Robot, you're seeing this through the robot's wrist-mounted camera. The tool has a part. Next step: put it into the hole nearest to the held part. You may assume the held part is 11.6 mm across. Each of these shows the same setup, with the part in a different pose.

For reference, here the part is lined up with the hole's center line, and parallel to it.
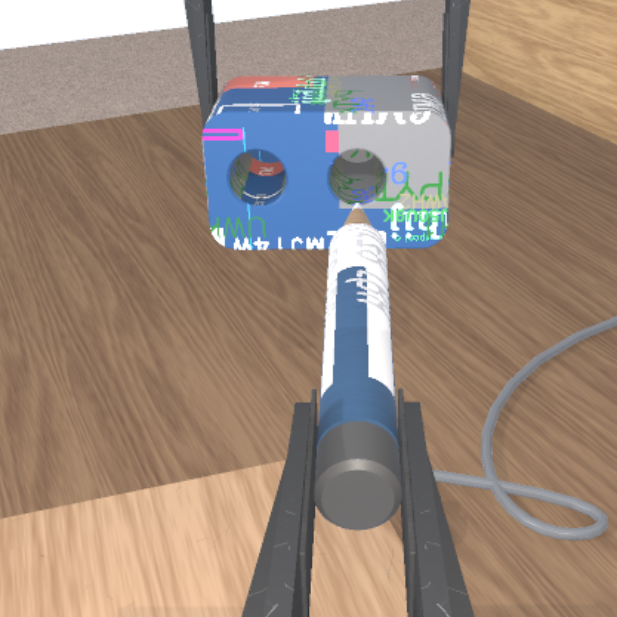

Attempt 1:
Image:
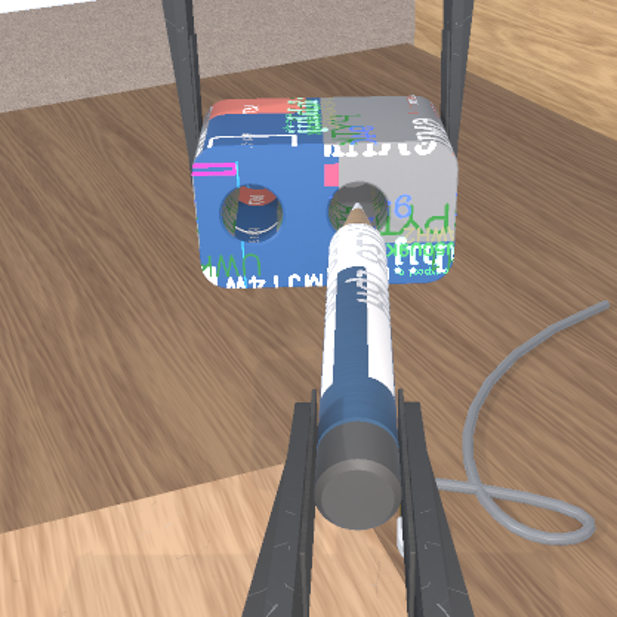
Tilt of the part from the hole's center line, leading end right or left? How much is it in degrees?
3° right
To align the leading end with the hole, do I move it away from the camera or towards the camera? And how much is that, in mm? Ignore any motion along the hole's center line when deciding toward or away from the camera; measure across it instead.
2 mm away
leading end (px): (357, 205)
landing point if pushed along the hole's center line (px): (357, 204)
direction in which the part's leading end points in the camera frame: [-0.01, -0.51, 0.86]

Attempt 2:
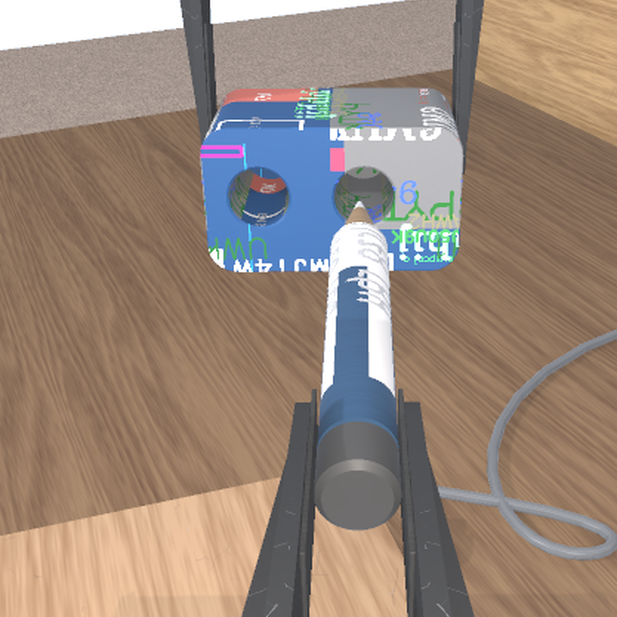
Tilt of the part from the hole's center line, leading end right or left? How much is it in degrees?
0°
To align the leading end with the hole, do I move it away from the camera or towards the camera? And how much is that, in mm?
0 mm
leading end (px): (359, 203)
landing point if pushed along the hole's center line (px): (359, 197)
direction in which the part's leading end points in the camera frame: [0.00, -0.51, 0.86]
